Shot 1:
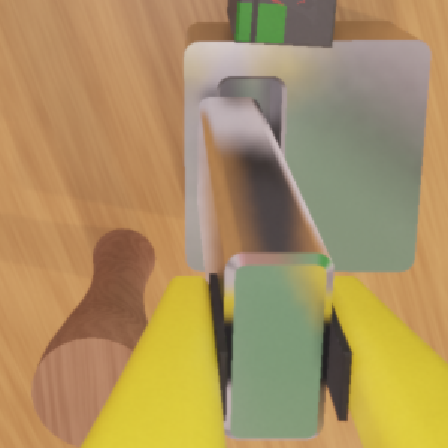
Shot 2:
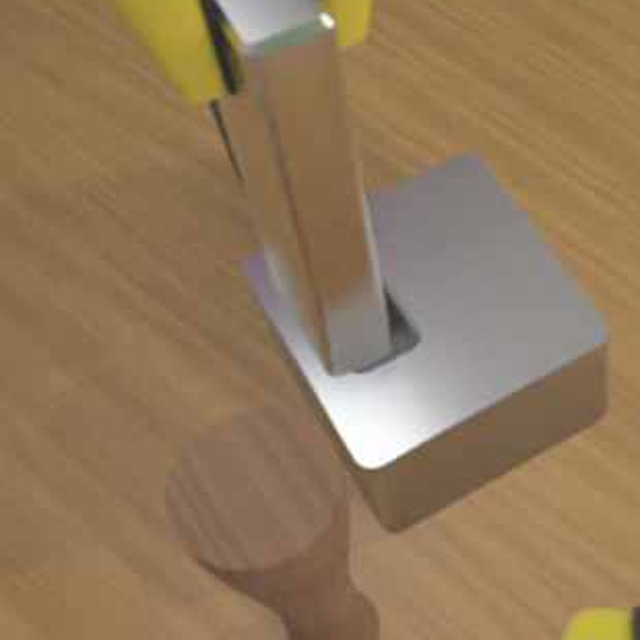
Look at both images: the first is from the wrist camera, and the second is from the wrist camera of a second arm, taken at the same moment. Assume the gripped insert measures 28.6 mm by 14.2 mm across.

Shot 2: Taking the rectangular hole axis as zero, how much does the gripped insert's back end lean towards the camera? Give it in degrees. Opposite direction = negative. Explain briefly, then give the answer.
If it were straight, the gripped insert would be seen about 35° from end-on
It's seen about 35° from end-on
Its back end leans 35 - 35 = 0°
=> 0
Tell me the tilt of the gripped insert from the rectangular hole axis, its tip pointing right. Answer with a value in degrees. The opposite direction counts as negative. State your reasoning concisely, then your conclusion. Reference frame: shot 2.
Tip at (333, 316)
50 mm back along its center line: (291, 148)
If it were straight, that would be at (278, 151)
The difference has a component of 13.3 px right
At about 6.15 px/mm, that's 13.3 / 6.15 = 2.2 mm
Its back end leans asin(2.2 / 50) = 3° that way, so its tip points left
=> -3
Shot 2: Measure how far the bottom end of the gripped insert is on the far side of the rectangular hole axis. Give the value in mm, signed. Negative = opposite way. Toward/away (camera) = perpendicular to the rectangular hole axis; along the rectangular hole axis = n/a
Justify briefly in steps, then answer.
Shot 2: tip at (333, 316), rectangular hole at (355, 306)
Shot 1: tip at (227, 154), rectangular hole at (250, 139)
Let g be the gap along the axis, d the offset away from shot 2's camera, and s the offset to the right in shot 2
s ≈ -4.9 mm
In shot 2 it looks -0.9 mm out along the axis: 0.57 g + 0.82 d + 0.01 s = -0.9
In shot 1 it looks 2.4 mm out along the axis: 0.29 g - 0.86 d + 0.41 s = 2.4
Solving: g = 4.0 mm, d = -3.8 mm
=> -3.8
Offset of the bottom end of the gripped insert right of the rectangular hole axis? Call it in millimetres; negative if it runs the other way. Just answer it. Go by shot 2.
-4.9
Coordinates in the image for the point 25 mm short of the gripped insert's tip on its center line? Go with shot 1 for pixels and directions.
(236, 191)
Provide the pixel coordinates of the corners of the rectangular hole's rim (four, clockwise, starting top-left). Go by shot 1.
(219, 80), (282, 79), (279, 196), (219, 196)
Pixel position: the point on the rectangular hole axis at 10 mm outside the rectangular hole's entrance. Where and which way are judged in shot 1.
(253, 151)
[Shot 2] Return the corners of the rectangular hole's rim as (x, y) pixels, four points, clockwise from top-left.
(291, 272), (355, 241), (421, 340), (355, 374)
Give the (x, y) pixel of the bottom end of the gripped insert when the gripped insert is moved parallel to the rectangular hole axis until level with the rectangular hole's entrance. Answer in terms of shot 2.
(336, 327)
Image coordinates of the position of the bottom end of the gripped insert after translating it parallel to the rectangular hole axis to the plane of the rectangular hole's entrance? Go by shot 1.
(227, 149)
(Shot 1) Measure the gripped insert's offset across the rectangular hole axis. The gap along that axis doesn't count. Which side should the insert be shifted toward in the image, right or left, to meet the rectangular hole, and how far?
Right, 6.0 mm
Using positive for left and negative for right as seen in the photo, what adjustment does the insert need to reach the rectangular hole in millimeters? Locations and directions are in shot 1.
-6.0 mm
